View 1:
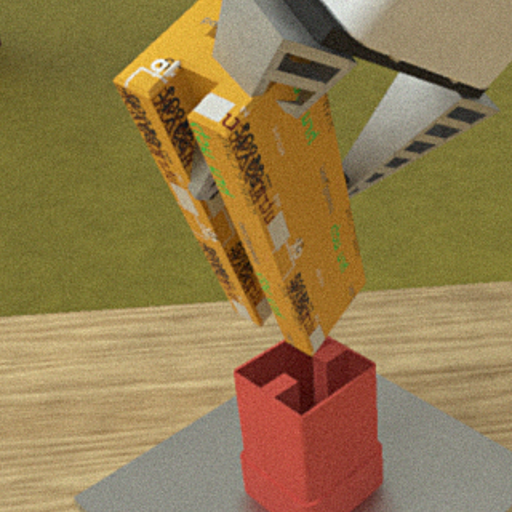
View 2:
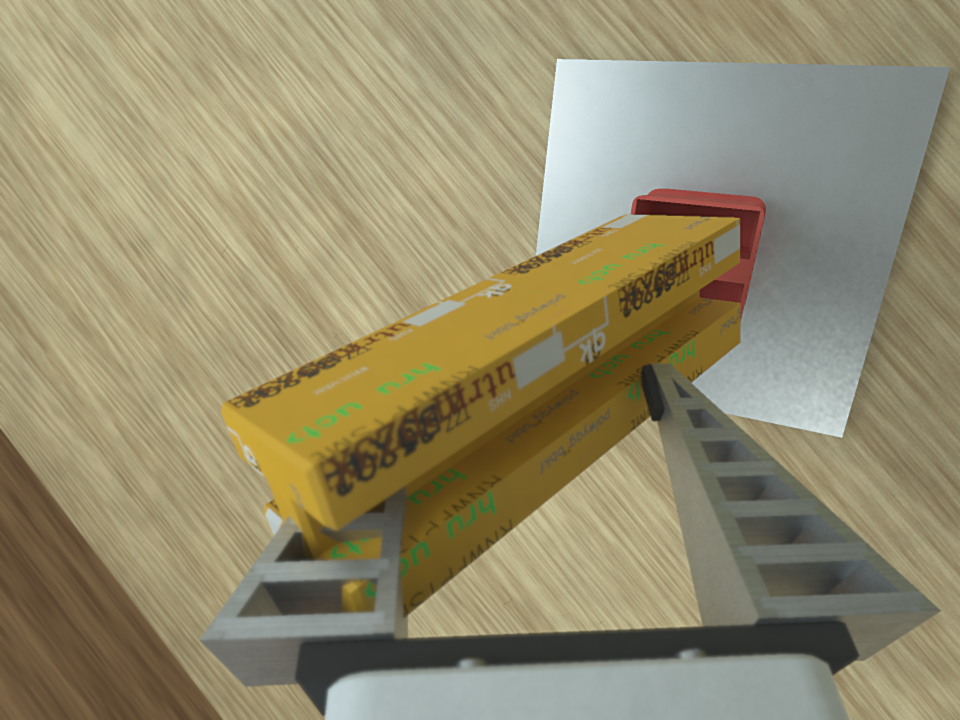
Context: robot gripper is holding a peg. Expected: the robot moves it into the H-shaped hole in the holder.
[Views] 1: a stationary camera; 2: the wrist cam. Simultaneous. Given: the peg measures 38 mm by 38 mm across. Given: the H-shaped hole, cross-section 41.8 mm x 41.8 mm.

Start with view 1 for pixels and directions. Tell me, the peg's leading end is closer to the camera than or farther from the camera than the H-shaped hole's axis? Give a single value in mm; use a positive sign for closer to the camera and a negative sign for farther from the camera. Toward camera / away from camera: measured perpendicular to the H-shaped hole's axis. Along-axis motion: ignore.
-1.6

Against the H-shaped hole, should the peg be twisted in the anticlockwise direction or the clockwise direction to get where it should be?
clockwise

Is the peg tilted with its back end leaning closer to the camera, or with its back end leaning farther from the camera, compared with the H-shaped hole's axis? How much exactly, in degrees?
Closer, 27.7°

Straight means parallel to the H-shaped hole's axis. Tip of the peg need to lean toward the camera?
Yes

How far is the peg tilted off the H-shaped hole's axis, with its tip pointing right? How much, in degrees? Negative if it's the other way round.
7.4

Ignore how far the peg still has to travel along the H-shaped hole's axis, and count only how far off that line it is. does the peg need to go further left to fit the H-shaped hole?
yes

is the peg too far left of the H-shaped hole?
no
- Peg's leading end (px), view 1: (301, 298)
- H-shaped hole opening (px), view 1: (305, 368)
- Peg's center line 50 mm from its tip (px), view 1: (278, 233)
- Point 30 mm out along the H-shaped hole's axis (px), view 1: (300, 310)
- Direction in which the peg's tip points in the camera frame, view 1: [0.03, 0.54, 0.84]
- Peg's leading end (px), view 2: (682, 275)
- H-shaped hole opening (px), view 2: (685, 263)
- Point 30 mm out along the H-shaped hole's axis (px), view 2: (677, 274)
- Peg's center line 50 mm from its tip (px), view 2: (581, 337)
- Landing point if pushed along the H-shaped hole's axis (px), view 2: (691, 262)
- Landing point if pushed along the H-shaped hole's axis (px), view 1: (307, 365)
